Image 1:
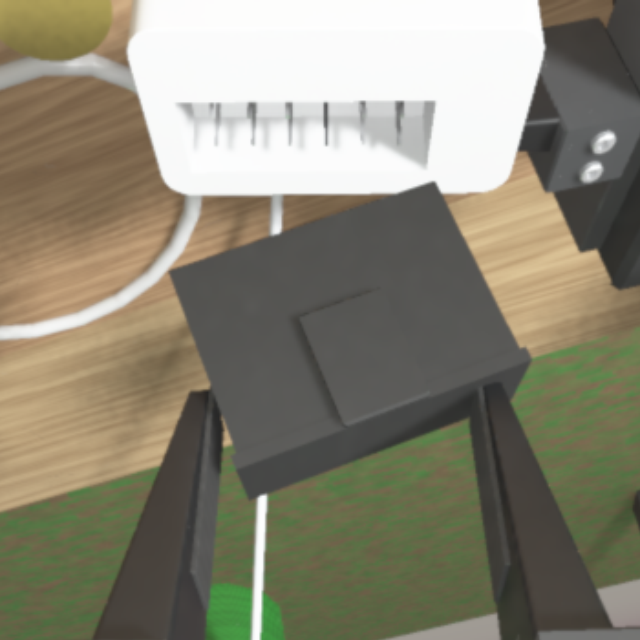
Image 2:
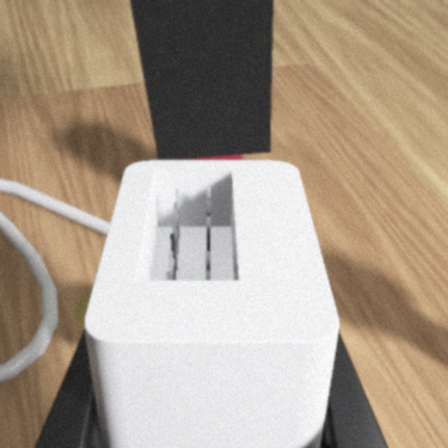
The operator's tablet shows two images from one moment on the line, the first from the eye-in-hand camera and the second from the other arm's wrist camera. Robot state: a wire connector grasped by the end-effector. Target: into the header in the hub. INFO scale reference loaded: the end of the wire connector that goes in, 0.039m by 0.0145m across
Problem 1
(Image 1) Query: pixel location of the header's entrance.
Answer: [307, 138]

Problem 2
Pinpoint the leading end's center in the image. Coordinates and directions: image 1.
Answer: [305, 252]

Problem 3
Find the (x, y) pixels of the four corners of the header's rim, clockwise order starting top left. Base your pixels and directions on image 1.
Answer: [174, 102], [436, 100], [426, 170], [191, 172]

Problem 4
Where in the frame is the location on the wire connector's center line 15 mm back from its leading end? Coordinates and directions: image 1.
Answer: [343, 339]

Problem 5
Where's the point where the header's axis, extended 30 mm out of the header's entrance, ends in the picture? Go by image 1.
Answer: [307, 298]

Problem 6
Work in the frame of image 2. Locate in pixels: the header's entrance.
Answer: [190, 217]

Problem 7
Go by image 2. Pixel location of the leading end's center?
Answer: [209, 64]

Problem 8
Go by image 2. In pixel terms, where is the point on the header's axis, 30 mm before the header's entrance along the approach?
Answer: [186, 20]

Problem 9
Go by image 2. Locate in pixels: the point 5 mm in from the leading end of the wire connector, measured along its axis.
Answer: [207, 31]

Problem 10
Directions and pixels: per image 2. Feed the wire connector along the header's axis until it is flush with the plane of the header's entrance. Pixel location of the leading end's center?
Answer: [209, 217]

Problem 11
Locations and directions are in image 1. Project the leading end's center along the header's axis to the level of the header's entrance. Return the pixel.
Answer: [305, 122]

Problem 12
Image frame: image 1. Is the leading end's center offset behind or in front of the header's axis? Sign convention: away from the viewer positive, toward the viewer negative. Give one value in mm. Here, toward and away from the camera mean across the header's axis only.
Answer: -3.2

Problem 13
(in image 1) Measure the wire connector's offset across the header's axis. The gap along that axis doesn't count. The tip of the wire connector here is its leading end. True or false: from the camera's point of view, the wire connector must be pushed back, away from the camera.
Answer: True

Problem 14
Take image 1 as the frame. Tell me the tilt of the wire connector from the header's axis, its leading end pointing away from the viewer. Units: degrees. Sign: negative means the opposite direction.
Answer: -3

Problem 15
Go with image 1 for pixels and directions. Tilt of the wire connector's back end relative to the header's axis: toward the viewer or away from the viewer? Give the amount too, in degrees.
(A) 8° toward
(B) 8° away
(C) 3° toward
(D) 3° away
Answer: D

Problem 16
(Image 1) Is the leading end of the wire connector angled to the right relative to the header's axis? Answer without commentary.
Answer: No

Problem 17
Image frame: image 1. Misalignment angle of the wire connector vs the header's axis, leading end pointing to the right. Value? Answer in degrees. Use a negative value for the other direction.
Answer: -21

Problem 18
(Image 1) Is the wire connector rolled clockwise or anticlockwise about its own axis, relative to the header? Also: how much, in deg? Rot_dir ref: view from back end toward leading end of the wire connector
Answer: Anticlockwise, 1°

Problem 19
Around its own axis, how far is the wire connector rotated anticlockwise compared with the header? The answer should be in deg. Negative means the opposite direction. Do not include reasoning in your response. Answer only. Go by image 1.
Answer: 1
